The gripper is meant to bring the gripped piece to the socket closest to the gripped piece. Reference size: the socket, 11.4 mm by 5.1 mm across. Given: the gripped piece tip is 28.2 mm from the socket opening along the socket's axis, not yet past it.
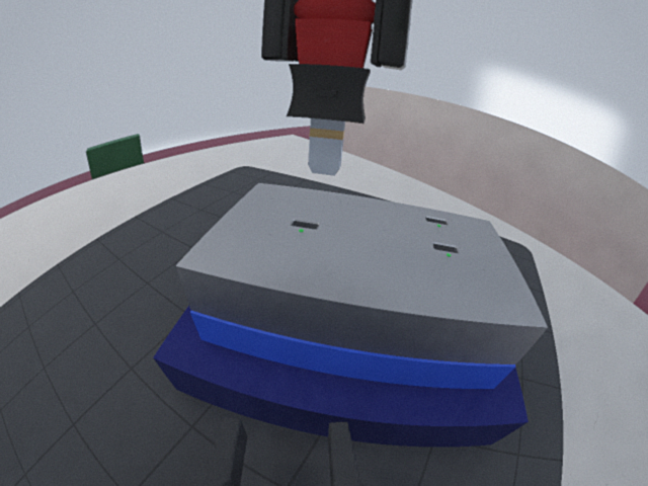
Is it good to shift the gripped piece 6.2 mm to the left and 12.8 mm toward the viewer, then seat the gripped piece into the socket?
Not yet. That move goes the wrong way. Shift the gripped piece 6.2 mm to the left and 12.8 mm away from the viewer. Then slide it straight in.
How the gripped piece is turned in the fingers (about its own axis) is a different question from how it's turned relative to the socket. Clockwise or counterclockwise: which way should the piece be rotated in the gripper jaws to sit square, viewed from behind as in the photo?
Clockwise
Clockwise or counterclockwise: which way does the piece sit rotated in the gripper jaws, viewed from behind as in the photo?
Counterclockwise
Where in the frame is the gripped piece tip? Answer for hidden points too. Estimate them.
(324, 173)
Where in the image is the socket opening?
(304, 224)
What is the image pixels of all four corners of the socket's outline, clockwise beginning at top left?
(293, 219), (318, 223), (316, 229), (290, 225)
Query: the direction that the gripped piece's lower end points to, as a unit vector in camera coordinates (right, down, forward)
[-0.07, 0.83, 0.55]
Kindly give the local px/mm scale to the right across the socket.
2.3
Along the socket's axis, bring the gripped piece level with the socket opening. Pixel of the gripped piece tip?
(319, 241)
